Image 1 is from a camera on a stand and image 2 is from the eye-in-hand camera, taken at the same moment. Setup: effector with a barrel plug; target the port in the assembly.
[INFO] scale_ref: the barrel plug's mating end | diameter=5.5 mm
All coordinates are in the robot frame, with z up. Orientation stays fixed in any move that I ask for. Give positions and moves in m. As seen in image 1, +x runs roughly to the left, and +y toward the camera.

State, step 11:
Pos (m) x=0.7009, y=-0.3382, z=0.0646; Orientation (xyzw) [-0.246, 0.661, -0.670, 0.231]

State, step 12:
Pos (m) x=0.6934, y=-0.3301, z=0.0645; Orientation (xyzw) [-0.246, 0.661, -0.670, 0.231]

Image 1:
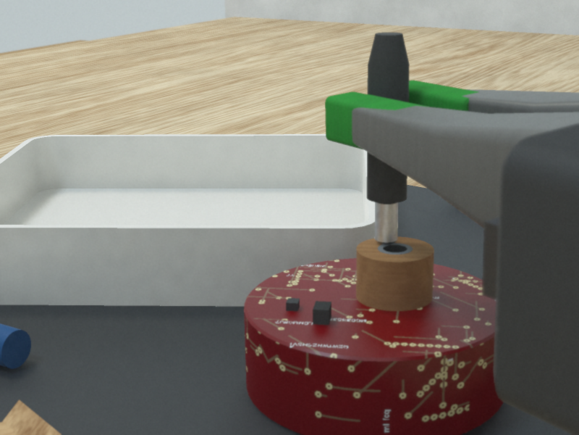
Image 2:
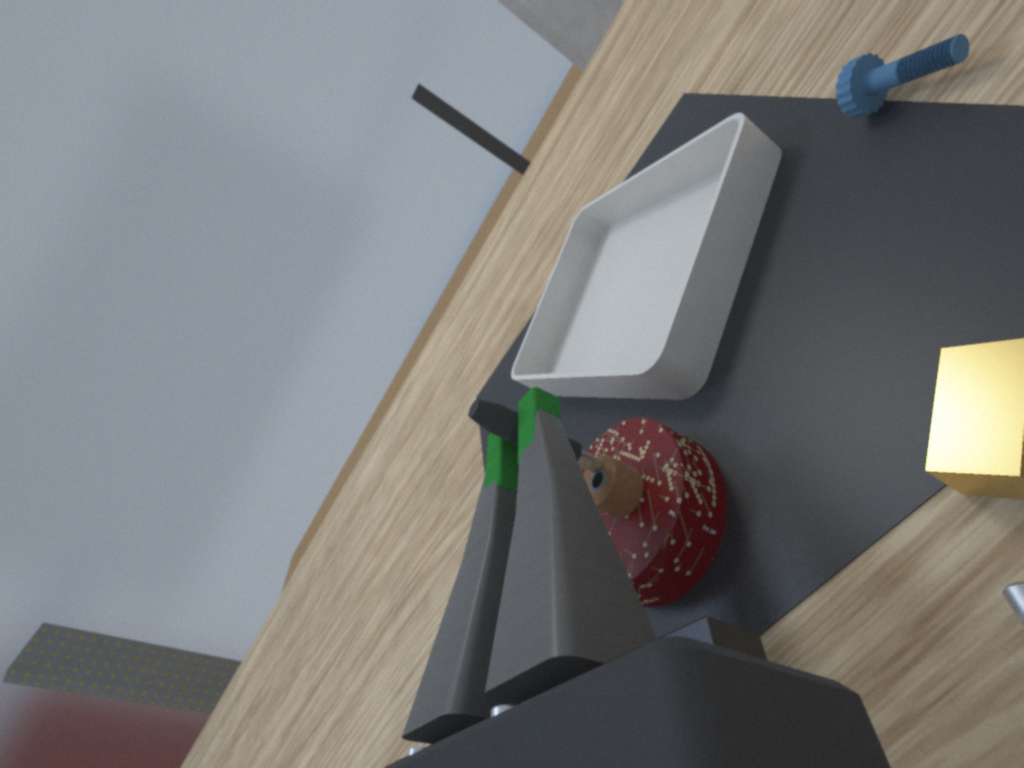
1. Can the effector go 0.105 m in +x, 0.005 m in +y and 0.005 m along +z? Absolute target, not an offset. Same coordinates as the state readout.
x=0.7984, y=-0.3251, z=0.0695
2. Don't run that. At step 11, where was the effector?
x=0.7009, y=-0.3382, z=0.0646
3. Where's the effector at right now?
x=0.6934, y=-0.3301, z=0.0645
